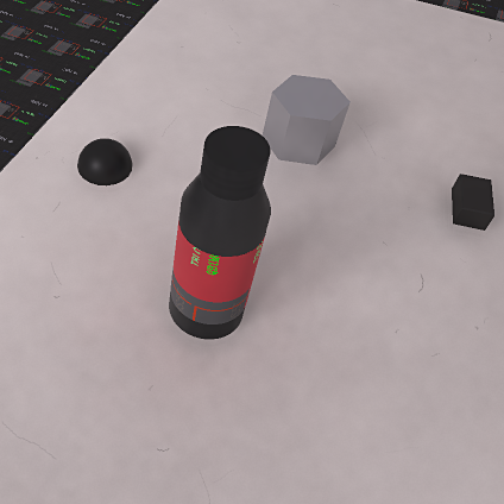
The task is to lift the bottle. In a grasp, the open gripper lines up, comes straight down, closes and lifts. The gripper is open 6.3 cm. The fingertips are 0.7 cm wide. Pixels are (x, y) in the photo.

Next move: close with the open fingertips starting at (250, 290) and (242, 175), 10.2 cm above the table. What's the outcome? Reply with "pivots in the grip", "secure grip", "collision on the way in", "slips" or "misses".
collision on the way in
